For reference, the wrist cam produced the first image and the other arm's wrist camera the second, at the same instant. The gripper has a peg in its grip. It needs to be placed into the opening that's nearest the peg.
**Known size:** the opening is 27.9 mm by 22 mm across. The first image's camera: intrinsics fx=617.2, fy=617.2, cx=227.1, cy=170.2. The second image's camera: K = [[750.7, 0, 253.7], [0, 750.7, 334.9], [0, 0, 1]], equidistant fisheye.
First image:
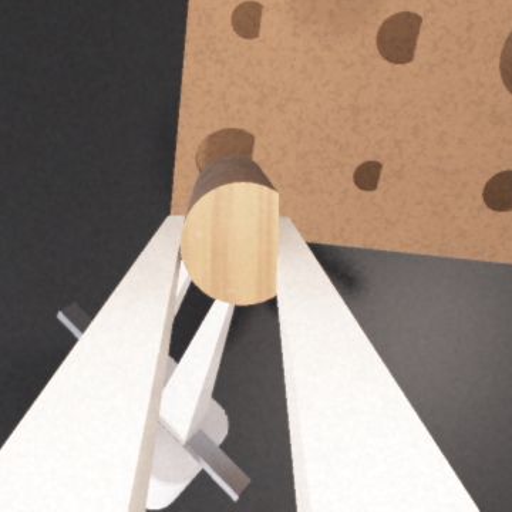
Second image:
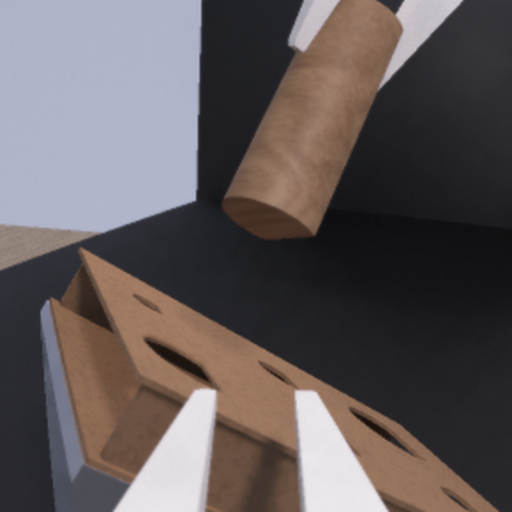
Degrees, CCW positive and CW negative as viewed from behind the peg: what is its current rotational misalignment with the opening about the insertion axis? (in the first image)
6°
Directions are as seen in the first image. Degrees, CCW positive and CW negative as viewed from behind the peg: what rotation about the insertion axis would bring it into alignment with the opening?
-6°
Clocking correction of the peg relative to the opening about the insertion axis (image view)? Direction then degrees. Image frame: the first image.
CW 6 deg
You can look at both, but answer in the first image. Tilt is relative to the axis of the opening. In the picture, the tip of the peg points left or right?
left
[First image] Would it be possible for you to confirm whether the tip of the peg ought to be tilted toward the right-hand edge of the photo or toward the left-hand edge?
It ought to be tilted toward the right-hand edge.
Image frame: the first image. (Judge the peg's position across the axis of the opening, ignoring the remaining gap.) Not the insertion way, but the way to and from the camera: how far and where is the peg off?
6.0 mm too close to the camera
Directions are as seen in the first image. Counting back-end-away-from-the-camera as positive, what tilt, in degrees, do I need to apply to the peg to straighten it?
19 degrees
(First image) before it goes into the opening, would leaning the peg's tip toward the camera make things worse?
no
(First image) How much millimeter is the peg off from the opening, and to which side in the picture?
0.9 mm to the right
